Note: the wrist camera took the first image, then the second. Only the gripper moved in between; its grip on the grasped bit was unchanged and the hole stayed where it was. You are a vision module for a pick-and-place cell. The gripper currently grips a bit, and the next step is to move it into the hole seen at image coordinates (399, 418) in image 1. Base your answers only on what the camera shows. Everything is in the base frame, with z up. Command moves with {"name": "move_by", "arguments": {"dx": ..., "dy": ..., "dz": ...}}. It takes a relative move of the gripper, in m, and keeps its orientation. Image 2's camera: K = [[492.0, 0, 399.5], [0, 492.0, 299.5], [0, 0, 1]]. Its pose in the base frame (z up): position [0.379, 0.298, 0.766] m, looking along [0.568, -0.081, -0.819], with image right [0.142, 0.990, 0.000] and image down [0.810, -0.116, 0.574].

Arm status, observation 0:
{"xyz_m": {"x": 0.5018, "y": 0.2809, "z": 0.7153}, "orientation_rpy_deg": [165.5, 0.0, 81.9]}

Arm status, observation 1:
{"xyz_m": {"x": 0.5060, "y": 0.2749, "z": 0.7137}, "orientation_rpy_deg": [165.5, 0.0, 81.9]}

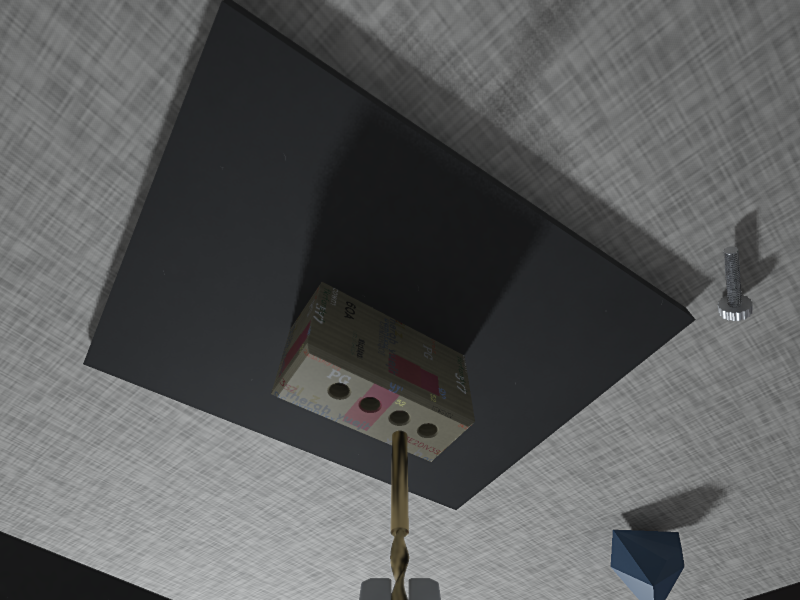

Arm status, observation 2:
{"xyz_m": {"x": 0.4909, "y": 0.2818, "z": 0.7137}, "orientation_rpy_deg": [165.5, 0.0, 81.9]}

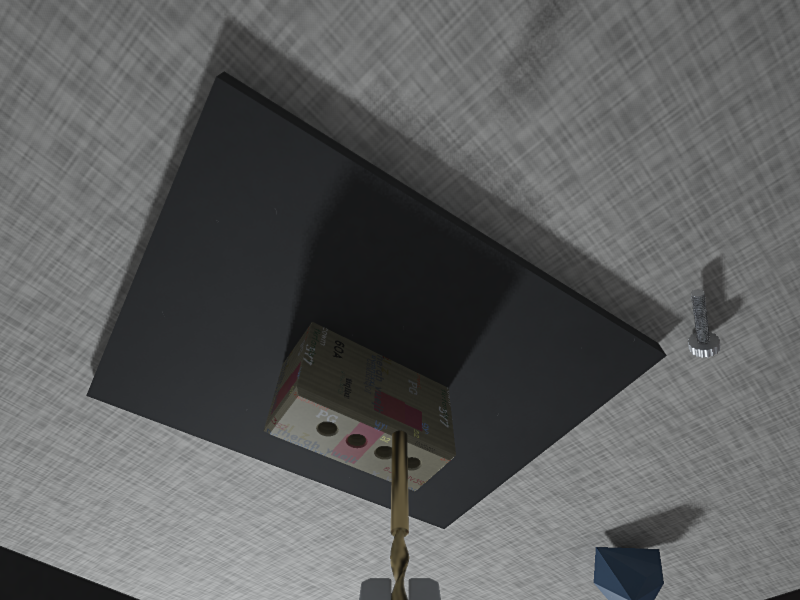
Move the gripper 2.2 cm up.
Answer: {"name": "move_by", "arguments": {"dx": 0.0000, "dy": 0.0000, "dz": 0.0220}}
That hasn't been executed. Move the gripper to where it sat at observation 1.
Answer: {"name": "move_by", "arguments": {"dx": 0.0151, "dy": -0.0069, "dz": 0.0000}}
